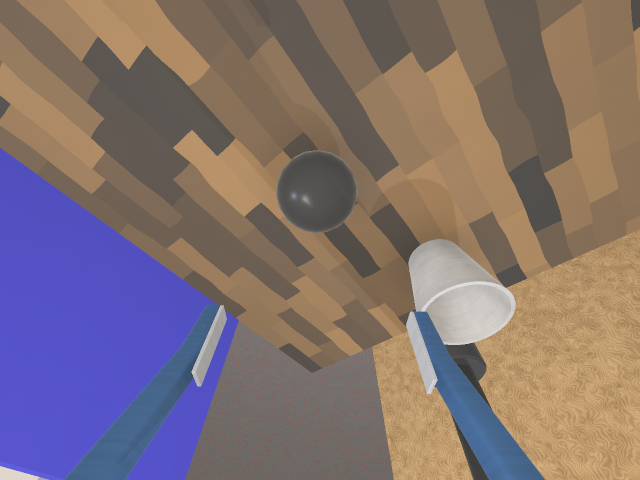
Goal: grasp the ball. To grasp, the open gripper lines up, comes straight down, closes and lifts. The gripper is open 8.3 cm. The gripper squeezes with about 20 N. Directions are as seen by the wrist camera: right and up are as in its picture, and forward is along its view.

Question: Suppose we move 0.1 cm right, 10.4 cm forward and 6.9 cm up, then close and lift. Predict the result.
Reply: It's held firmly, and lifts cleanly.
